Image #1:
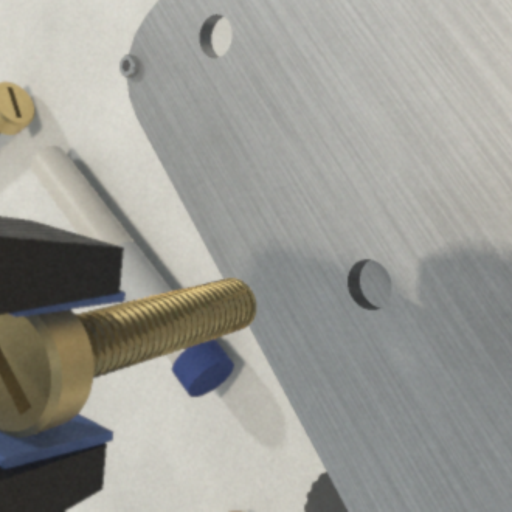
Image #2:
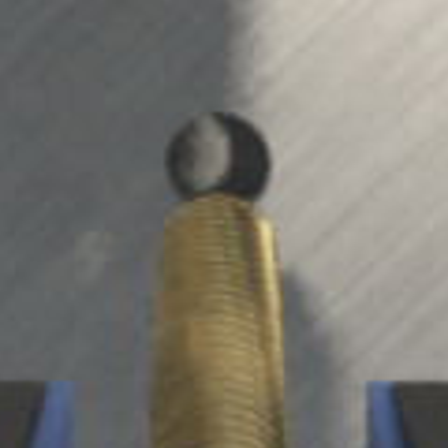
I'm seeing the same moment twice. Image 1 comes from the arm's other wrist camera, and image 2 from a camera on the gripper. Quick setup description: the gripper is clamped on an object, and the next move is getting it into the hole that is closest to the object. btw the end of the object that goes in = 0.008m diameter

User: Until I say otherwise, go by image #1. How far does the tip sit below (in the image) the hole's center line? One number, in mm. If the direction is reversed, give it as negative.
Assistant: 0.0
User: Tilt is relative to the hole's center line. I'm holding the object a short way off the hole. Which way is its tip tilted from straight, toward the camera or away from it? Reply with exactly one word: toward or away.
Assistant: away
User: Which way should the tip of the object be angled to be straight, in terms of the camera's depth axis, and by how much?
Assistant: Toward the camera, 11.1°
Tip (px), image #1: [234, 303]
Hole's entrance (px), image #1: [369, 284]
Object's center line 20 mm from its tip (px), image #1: [157, 325]
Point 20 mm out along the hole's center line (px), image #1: [293, 295]
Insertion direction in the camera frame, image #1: [0.80, 0.00, 0.60]
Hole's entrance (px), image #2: [218, 165]
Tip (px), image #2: [217, 248]
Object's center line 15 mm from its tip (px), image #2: [217, 346]
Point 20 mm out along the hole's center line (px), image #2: [217, 211]
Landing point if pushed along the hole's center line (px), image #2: [218, 164]
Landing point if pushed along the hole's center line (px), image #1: [369, 284]
